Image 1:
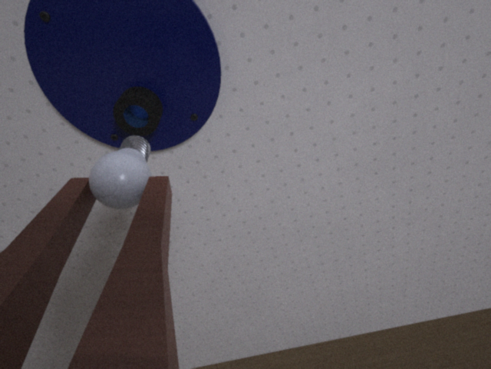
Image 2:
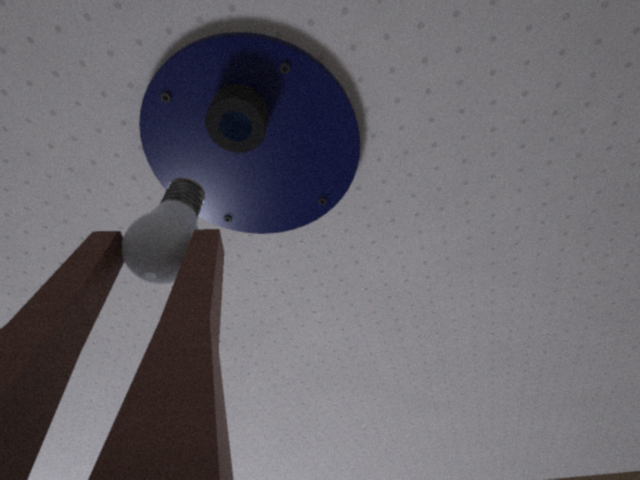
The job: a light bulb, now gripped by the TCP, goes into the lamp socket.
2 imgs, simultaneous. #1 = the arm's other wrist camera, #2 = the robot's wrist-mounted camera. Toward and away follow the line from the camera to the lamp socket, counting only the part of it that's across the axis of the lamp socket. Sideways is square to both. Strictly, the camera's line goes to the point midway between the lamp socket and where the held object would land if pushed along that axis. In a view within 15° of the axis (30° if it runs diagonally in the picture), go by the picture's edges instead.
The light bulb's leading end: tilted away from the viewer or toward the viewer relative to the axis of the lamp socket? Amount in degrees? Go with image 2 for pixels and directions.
Toward, 4°

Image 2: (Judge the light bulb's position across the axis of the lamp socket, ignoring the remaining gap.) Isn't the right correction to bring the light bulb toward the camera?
Yes

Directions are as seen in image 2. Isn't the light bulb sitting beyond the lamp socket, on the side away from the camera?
Yes

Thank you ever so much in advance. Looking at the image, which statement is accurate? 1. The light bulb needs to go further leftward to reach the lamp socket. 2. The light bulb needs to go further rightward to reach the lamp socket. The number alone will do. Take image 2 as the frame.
2

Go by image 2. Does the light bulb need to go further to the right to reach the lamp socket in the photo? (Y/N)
Y
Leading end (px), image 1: (136,147)
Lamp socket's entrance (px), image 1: (136,116)
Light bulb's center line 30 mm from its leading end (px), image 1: (118,188)
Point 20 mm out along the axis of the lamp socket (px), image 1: (126,134)
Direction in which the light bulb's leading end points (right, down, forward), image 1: [-0.10, -0.55, 0.83]
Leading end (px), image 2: (187,191)
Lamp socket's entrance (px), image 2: (235,126)
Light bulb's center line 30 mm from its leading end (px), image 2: (157,260)
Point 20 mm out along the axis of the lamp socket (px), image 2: (226,152)
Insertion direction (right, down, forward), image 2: [-0.01, -0.67, 0.74]
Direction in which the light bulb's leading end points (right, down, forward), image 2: [0.03, -0.71, 0.70]
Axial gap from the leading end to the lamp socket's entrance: 39.1 mm
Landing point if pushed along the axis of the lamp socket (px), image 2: (211,134)
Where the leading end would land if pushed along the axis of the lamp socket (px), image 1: (153,110)

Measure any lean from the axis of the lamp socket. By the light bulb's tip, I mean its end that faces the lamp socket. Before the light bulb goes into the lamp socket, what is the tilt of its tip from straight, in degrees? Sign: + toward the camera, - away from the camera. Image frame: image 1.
-4°

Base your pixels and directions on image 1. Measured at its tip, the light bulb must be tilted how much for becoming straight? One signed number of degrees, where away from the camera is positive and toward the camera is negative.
-4°
